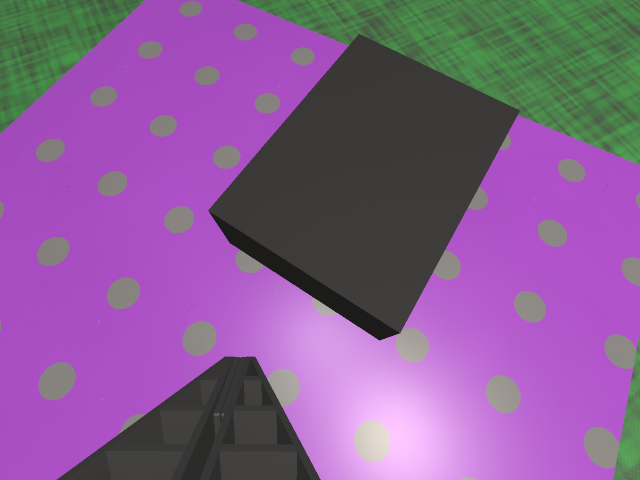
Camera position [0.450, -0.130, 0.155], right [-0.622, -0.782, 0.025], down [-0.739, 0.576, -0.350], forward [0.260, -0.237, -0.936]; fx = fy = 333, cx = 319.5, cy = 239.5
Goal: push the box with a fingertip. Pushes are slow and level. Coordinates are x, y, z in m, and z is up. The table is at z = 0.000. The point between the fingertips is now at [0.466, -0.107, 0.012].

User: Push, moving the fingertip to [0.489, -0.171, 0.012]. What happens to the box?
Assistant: It slides along with almost no turn.

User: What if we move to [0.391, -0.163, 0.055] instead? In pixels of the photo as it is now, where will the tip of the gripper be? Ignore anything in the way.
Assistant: [554, 472]
